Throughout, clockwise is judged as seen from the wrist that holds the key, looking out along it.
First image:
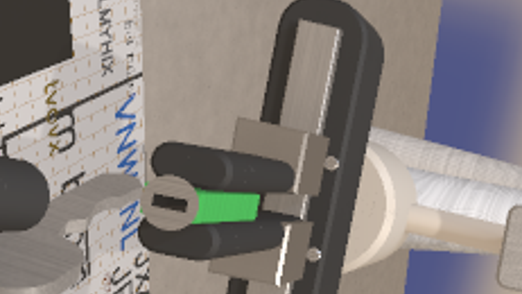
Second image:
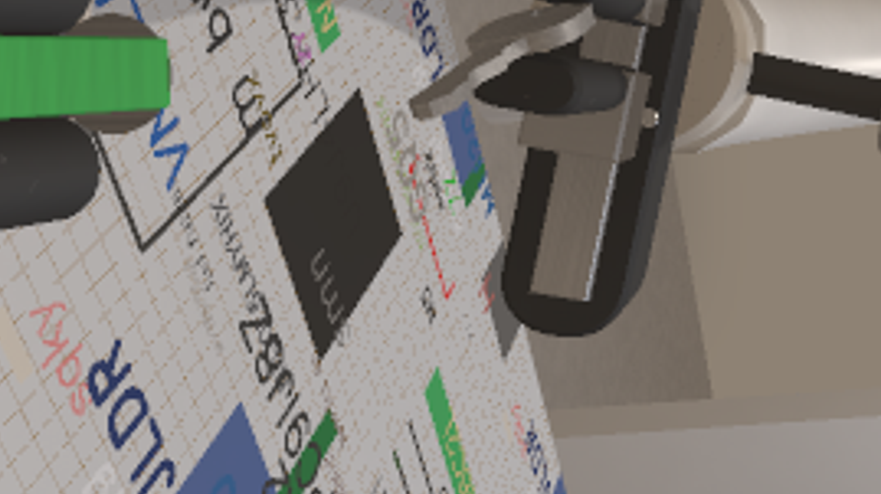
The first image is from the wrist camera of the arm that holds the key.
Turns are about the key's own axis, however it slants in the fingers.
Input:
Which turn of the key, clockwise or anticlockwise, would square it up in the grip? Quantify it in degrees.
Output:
anticlockwise, 22°
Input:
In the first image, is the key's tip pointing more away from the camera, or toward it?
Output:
away
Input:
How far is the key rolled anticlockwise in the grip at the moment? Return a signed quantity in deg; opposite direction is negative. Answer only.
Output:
-22
